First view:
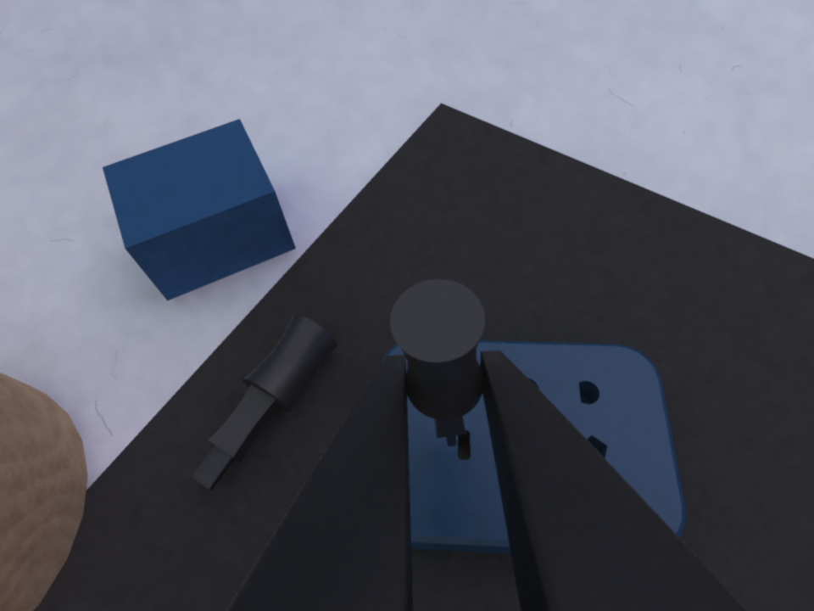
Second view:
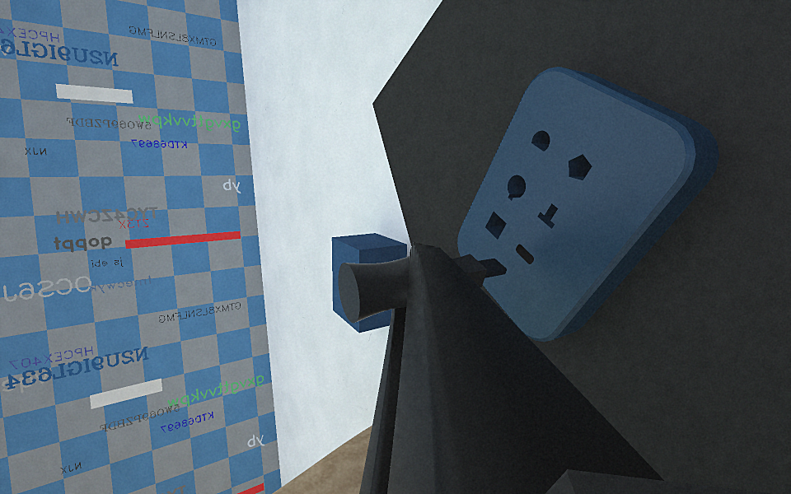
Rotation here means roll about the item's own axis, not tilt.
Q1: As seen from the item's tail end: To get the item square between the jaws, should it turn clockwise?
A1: yes
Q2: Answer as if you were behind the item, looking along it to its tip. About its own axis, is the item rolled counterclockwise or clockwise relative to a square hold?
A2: counterclockwise
